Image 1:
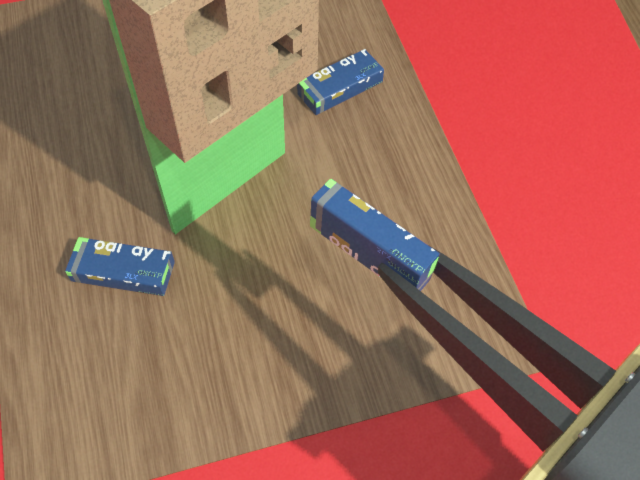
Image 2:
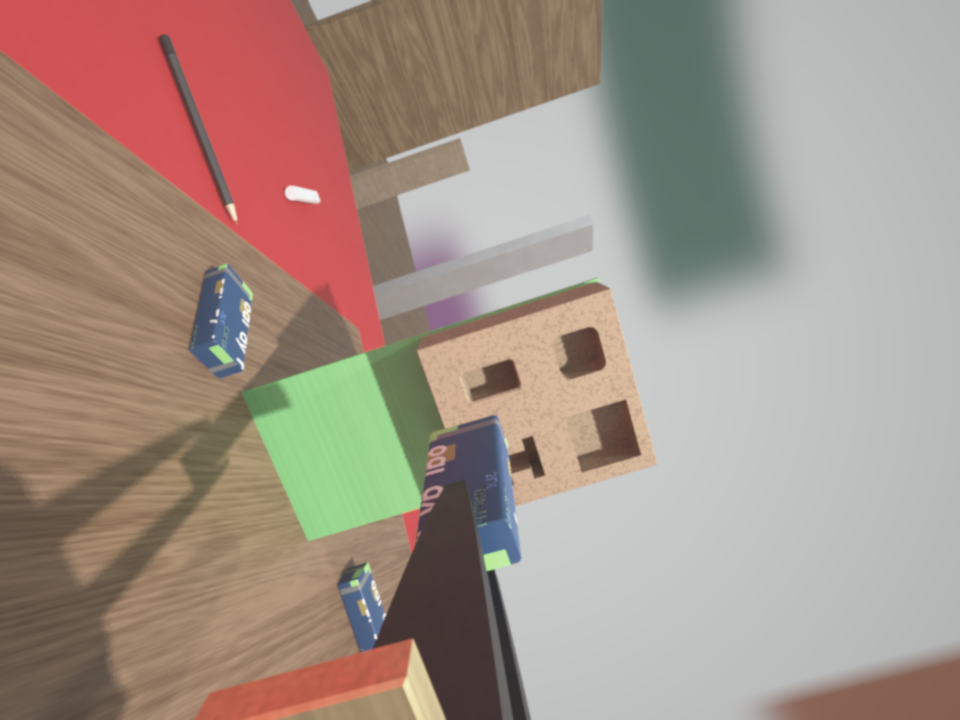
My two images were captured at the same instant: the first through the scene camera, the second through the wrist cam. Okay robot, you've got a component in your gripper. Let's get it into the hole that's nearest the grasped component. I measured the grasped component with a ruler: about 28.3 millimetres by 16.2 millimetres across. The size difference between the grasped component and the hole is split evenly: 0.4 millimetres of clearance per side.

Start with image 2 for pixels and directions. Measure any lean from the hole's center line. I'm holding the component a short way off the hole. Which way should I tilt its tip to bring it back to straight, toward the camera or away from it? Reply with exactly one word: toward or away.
away

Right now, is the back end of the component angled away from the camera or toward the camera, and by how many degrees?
Away from the camera, 6.5 degrees

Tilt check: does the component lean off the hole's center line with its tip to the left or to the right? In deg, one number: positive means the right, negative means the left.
-0.8

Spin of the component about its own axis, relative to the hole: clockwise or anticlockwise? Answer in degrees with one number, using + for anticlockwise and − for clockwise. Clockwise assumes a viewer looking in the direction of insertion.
-0.7

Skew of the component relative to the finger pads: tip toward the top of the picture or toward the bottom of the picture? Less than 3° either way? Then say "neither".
Up

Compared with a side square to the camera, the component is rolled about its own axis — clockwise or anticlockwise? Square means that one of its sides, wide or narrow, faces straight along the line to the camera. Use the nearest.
Anticlockwise
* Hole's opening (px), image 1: (217, 97)
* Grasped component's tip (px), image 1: (320, 202)
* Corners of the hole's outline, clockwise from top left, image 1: (202, 87), (227, 70), (232, 107), (208, 123)
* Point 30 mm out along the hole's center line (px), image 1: (254, 129)
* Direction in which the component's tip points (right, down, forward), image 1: [-0.77, -0.56, 0.30]
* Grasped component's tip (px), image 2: (469, 440)
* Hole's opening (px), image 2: (490, 381)
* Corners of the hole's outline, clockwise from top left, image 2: (460, 374), (511, 358), (520, 387), (470, 403)
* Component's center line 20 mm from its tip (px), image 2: (468, 467)
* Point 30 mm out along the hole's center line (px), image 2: (491, 398)
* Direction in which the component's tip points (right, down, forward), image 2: [-0.01, -0.35, 0.94]
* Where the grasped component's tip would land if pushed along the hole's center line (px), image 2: (472, 381)
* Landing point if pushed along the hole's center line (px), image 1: (215, 112)

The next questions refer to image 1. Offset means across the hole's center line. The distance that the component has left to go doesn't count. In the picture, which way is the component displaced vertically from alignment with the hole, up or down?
Down

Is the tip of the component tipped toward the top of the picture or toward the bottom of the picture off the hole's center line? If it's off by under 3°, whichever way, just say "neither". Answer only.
Down

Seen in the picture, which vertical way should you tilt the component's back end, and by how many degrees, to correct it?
Down, 5.2°
